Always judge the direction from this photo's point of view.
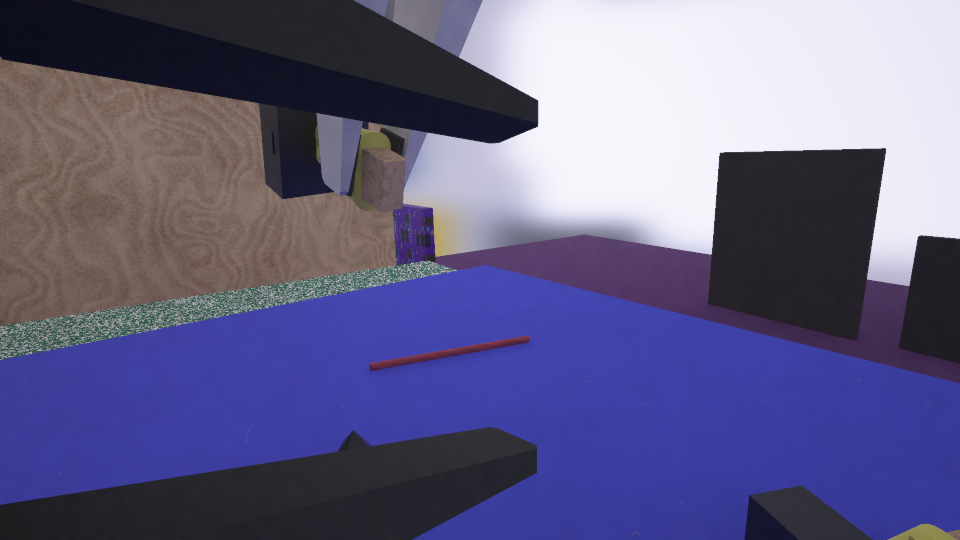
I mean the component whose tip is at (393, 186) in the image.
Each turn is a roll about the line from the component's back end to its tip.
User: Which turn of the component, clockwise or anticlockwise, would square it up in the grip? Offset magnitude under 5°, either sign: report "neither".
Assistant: clockwise
